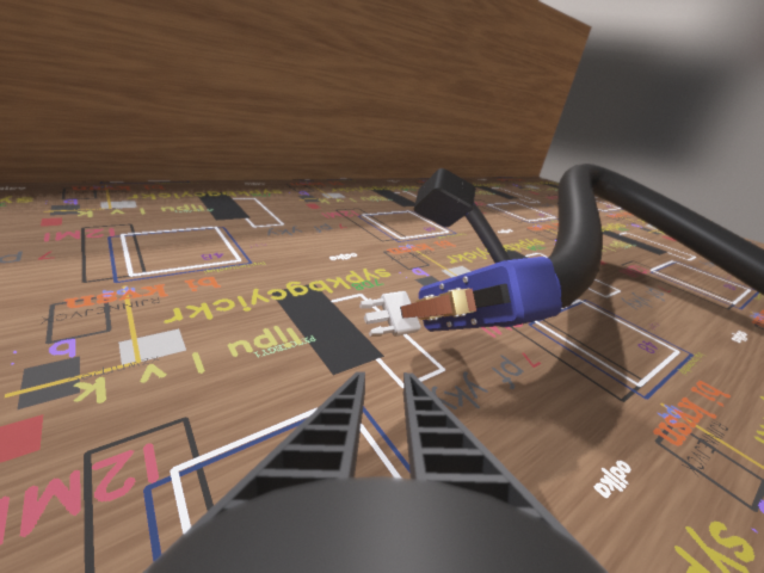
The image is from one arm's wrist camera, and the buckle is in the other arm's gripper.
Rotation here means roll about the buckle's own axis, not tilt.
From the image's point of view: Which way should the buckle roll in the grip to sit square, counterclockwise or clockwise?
Clockwise
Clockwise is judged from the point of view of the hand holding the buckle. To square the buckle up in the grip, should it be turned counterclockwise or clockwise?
Counterclockwise
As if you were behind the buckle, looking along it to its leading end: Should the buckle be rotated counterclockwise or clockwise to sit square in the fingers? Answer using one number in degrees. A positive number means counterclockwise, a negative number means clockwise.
25
